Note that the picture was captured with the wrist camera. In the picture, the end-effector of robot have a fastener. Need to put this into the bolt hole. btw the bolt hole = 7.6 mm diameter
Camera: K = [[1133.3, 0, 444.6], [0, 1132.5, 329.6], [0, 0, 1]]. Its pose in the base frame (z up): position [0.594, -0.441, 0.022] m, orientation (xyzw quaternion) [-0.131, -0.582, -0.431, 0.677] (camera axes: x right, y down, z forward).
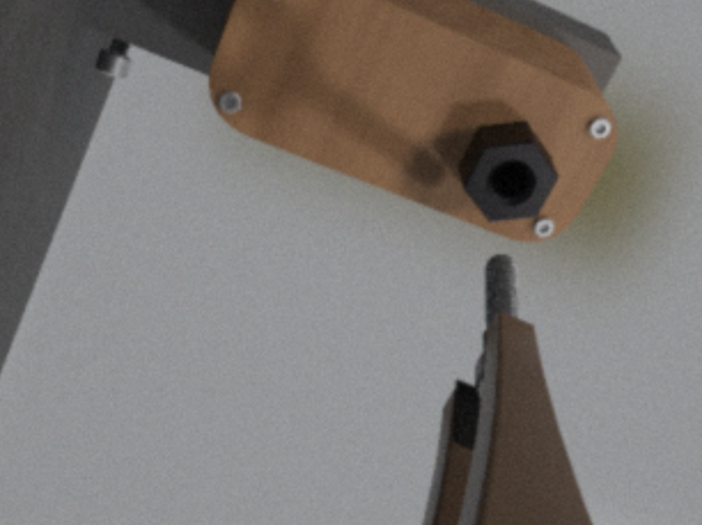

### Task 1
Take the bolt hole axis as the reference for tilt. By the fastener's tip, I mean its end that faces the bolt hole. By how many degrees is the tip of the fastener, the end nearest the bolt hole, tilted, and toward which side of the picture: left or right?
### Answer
5.2° to the right
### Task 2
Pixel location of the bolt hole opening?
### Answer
(511, 183)
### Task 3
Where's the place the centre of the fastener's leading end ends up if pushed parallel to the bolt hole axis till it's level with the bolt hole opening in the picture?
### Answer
(493, 239)
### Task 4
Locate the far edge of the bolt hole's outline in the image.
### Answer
(515, 200)
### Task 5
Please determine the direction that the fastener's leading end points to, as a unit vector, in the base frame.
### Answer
[-0.95, 0.29, 0.12]
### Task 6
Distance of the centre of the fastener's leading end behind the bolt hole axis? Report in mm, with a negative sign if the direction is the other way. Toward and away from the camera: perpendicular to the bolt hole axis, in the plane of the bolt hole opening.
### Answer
10.7
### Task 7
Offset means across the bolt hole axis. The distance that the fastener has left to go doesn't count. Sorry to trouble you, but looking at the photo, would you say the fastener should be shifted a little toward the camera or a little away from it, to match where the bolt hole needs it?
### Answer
toward
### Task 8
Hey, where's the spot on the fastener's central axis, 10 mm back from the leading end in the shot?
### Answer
(501, 291)
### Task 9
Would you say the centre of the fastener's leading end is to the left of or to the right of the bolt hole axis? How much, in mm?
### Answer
left, 6.1 mm
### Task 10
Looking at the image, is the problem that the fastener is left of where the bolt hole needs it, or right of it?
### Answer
It's left of it.
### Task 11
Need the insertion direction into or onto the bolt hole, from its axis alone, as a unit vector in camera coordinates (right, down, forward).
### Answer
[-0.08, -0.53, 0.84]
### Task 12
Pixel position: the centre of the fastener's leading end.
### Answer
(500, 267)
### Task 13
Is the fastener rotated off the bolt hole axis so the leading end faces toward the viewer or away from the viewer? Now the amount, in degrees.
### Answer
away, 4.5°
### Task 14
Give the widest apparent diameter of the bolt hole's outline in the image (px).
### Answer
40 px
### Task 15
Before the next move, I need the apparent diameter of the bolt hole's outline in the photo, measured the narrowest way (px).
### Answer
35 px
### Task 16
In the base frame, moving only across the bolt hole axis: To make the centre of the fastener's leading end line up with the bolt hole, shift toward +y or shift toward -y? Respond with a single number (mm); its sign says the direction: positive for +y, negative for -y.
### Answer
-11.6
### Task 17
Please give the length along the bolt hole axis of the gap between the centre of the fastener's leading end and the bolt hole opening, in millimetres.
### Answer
11.5 mm
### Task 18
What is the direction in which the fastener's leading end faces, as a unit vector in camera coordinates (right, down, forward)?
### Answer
[0.03, -0.49, 0.87]
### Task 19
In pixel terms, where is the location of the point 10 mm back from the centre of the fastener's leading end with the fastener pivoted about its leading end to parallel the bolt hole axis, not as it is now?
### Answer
(507, 293)
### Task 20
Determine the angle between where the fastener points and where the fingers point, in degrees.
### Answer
0.0°
